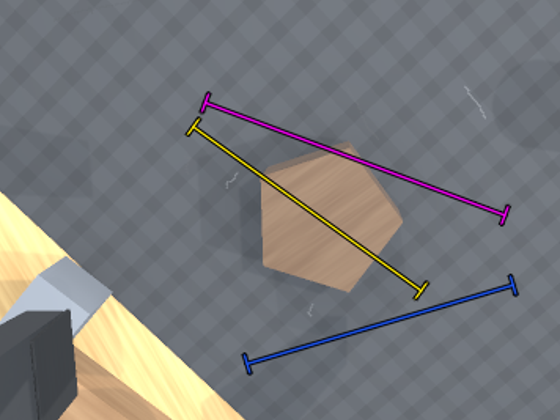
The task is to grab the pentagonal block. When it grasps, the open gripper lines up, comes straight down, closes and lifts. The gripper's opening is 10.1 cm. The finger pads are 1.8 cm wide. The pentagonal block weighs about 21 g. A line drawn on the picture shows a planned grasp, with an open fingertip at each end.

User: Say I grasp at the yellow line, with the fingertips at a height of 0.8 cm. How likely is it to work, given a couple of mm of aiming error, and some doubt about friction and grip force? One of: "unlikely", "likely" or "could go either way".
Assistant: likely
